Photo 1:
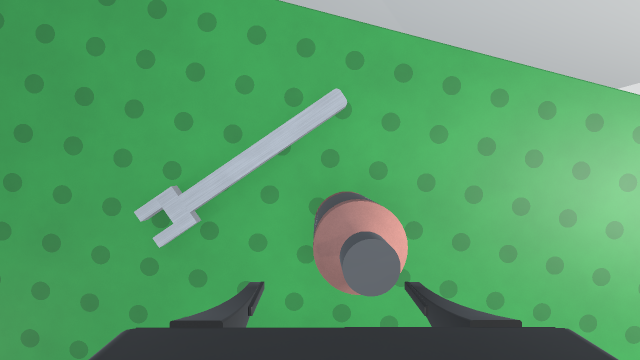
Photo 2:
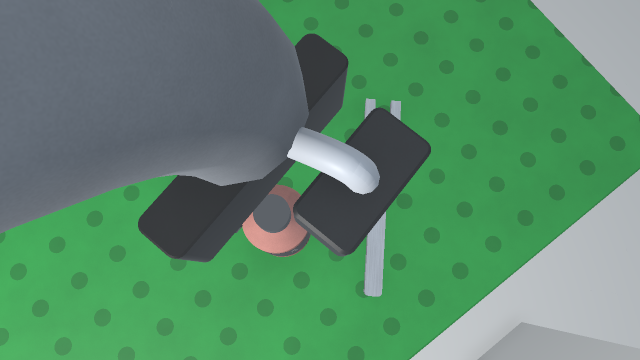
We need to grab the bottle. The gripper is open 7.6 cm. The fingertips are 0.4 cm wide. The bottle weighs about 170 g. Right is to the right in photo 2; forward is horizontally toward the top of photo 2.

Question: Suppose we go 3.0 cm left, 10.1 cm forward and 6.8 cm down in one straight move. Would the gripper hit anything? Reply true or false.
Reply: false
